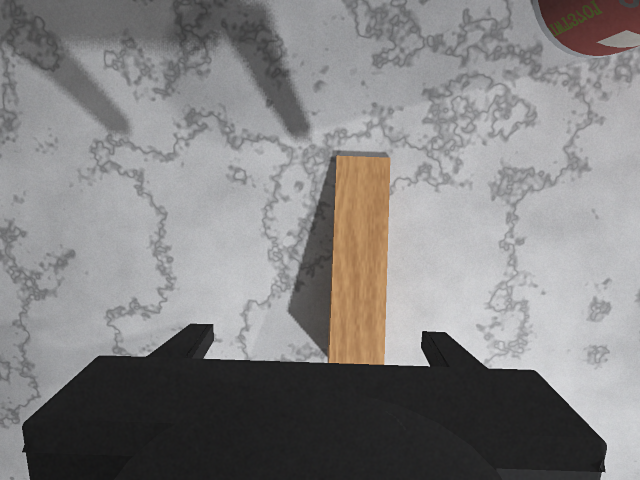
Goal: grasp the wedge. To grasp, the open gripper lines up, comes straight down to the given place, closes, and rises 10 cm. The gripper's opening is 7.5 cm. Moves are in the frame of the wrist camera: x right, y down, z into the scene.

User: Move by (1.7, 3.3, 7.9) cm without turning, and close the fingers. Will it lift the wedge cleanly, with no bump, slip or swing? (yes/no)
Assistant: yes

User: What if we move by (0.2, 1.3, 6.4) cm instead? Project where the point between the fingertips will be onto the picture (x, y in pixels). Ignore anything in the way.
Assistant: (321, 330)

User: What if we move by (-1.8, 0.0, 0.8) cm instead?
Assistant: (270, 330)
